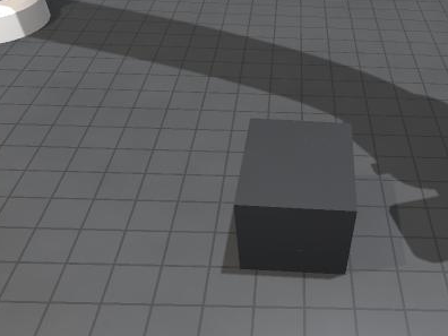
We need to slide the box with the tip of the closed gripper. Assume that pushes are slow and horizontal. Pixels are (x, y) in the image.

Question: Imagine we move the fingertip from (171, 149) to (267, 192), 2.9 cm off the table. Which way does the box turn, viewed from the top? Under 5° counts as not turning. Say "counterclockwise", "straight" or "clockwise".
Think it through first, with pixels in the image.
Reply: In the image, it goes mostly right.
The center of mass is at (296, 194). Projected to the push's height, it's at (297, 179).
The push's line passes below the center of mass.
Pushing right, below the center of mass, turns it counterclockwise.
Answer: counterclockwise
